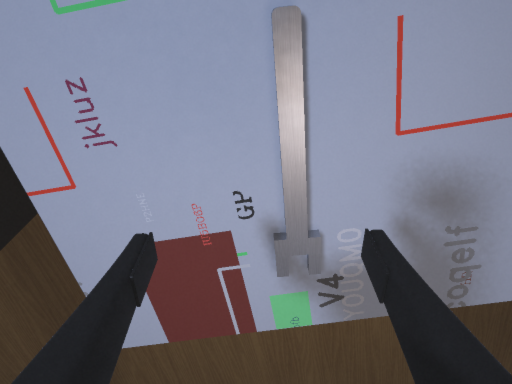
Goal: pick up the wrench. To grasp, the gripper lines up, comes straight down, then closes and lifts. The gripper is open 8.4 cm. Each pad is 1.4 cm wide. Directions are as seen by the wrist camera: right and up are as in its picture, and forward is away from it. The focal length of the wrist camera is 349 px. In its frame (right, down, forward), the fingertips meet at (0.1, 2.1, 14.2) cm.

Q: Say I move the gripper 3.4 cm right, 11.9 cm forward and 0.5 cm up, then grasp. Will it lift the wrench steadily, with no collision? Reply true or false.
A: false

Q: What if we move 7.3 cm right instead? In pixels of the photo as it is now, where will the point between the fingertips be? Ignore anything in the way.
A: (438, 244)

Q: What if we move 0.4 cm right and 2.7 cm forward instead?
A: (266, 235)

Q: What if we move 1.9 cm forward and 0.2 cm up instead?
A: (258, 233)

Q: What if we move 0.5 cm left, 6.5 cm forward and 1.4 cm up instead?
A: (249, 204)

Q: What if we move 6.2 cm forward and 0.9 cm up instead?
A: (257, 212)

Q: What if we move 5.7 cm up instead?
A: (258, 103)

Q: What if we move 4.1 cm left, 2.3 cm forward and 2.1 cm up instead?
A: (171, 193)

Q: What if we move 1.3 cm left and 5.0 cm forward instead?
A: (234, 230)
